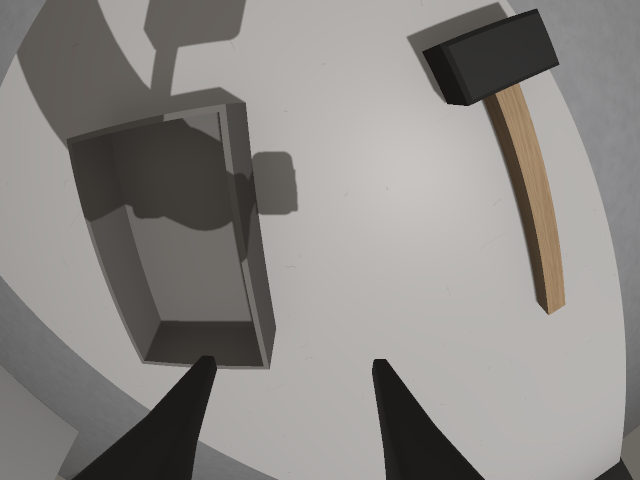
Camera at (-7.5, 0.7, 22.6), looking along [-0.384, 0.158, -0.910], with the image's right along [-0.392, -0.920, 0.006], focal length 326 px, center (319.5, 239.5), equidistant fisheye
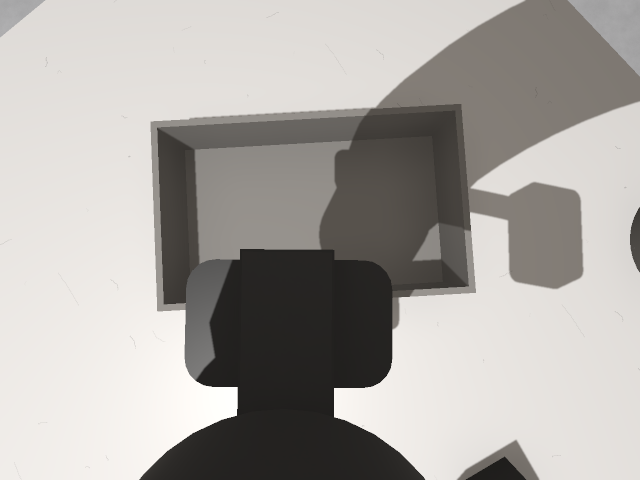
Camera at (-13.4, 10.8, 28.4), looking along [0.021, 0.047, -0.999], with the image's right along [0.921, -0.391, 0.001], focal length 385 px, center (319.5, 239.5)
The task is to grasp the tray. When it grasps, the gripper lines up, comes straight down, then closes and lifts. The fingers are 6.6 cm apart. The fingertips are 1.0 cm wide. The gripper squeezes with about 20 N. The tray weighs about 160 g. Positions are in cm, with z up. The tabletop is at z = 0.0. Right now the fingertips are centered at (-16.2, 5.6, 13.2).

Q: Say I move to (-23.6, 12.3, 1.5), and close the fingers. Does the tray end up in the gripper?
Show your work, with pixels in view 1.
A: Open fingertips: (232, 340) and (306, 342)
Their height above the table: 1.5 cm
Way in: a finger hits the tray at (218, 368).
Answer: No

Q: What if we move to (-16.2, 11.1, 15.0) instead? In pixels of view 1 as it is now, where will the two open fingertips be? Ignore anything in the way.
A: (119, 406) and (252, 426)

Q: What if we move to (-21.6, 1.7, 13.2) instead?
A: (347, 412) and (472, 400)
